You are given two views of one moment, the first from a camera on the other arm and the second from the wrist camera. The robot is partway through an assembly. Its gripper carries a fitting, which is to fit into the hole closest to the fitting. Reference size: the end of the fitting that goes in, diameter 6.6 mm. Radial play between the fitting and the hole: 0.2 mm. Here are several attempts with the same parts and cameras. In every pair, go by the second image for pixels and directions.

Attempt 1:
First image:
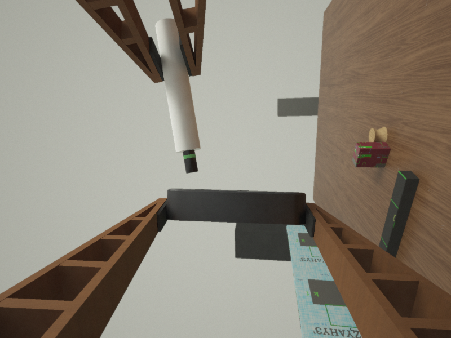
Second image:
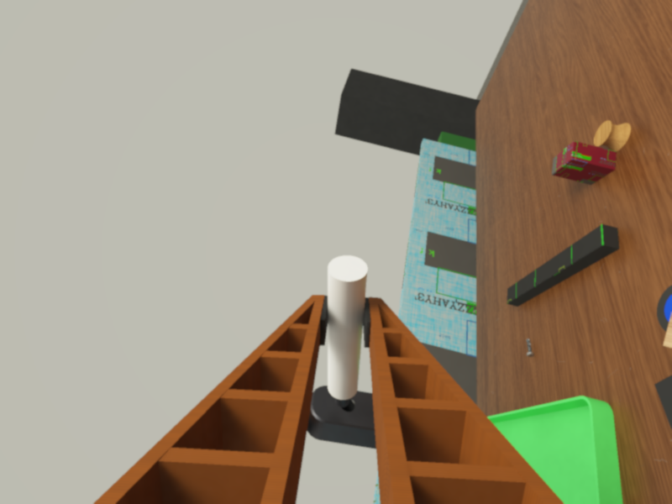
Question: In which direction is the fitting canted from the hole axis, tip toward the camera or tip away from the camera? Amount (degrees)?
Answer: 6° away

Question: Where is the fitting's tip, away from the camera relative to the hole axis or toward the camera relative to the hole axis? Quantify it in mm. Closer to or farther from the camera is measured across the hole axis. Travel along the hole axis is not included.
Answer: 6.0 mm toward

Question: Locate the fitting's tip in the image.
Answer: [342, 401]

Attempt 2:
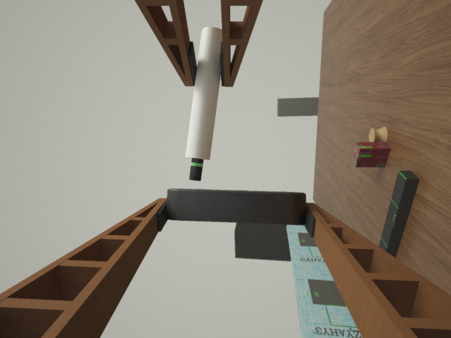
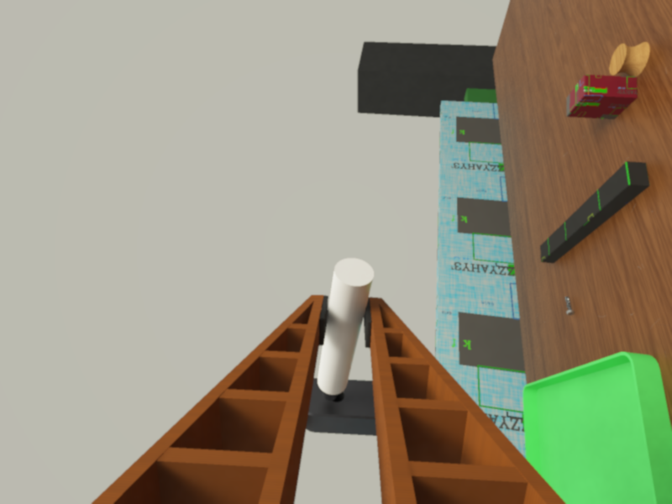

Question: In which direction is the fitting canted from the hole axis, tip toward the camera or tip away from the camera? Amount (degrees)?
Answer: 3° away

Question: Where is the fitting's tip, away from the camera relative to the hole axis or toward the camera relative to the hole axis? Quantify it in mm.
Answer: 2.8 mm toward

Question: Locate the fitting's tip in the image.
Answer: [329, 394]
